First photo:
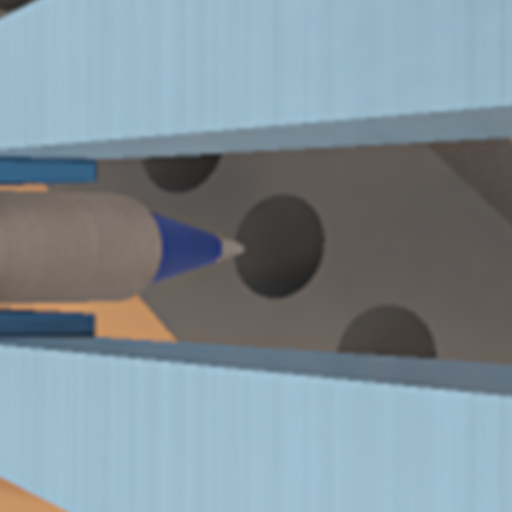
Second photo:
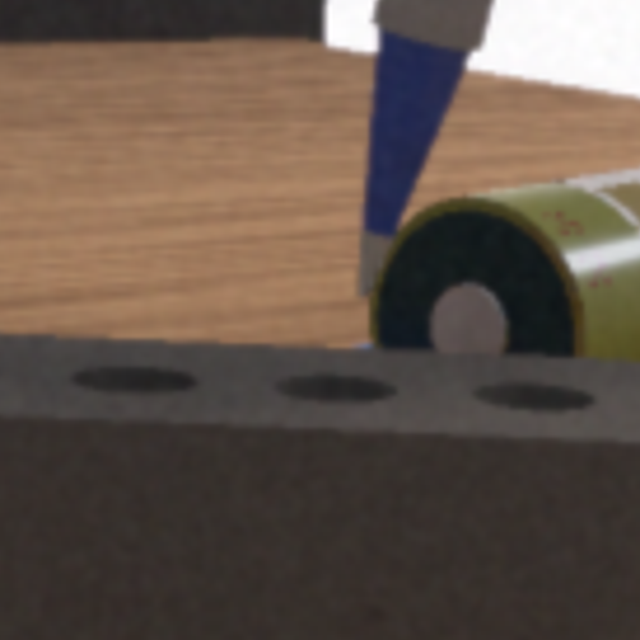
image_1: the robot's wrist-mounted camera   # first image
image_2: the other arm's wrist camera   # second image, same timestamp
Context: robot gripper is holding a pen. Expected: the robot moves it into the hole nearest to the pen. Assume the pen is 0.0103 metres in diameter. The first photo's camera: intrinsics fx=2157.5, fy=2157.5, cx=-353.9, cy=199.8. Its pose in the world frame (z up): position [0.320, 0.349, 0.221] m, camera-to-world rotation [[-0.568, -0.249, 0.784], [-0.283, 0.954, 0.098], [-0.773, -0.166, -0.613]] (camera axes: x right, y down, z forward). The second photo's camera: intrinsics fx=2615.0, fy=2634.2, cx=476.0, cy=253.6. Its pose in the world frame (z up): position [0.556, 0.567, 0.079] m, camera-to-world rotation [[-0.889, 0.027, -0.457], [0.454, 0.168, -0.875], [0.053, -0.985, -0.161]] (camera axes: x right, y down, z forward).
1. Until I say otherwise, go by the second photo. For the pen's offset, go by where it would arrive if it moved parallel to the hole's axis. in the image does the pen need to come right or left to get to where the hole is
left
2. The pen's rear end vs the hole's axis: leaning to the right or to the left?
right
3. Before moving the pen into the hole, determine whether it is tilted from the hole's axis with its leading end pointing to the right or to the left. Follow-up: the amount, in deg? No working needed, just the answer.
left, 11°
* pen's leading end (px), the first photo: [239, 248]
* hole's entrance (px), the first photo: [278, 246]
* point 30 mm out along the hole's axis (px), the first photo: [95, 199]
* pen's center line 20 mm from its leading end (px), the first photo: [135, 248]
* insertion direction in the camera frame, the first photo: [0.77, 0.17, 0.61]
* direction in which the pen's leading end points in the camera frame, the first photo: [0.70, 0.02, 0.72]
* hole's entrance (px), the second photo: [335, 388]
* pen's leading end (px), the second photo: [362, 296]
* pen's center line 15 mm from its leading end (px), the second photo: [402, 133]
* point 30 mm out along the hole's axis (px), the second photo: [350, 53]
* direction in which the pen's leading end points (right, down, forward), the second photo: [-0.24, 0.95, 0.18]
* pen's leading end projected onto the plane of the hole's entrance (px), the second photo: [357, 390]
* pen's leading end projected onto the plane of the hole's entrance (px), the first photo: [287, 261]
